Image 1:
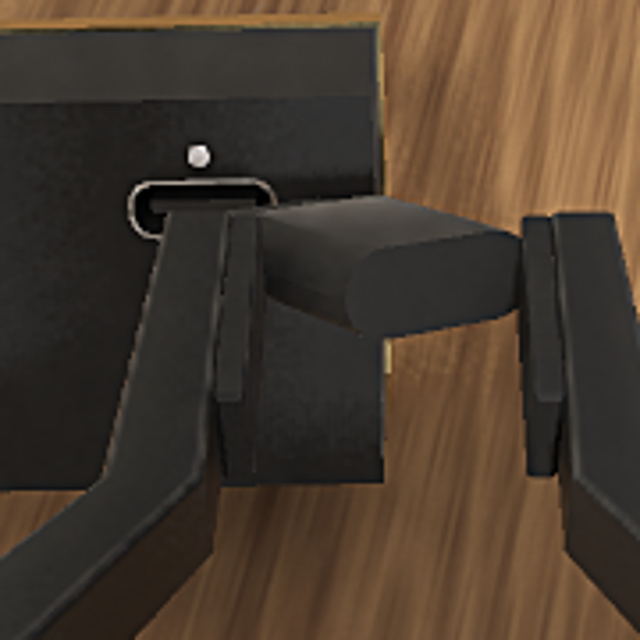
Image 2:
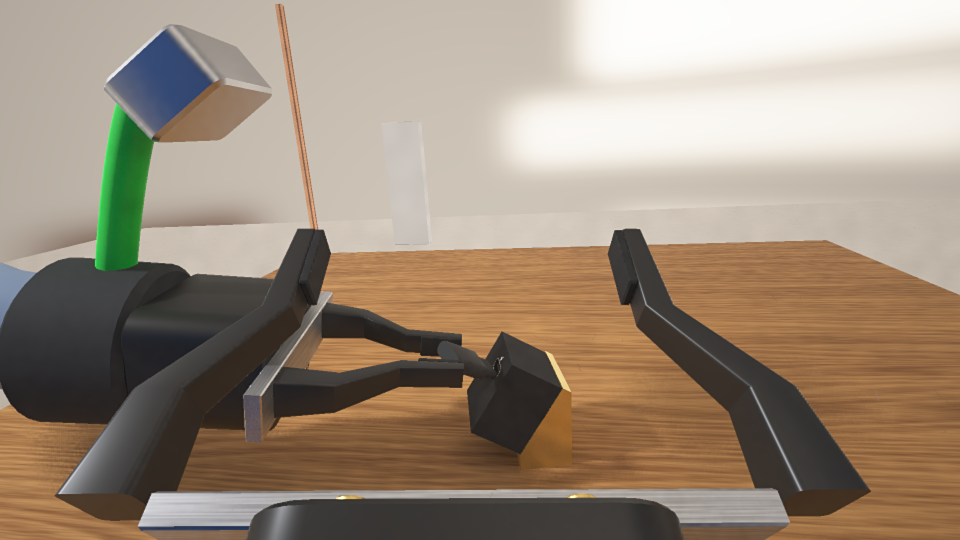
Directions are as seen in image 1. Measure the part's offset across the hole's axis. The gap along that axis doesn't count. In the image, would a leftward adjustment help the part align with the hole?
Yes
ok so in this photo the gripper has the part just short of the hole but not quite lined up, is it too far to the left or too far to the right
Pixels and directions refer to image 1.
too far to the right
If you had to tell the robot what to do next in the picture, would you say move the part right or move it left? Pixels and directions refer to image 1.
I'd say move it left.
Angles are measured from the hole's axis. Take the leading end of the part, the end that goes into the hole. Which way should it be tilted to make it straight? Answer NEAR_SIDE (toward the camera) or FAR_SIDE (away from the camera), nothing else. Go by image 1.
NEAR_SIDE
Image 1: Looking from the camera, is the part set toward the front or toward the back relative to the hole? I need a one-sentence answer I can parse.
It is set toward the front.
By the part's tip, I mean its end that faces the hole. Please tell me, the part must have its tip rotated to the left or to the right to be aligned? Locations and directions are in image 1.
To the right.
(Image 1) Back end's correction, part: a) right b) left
b
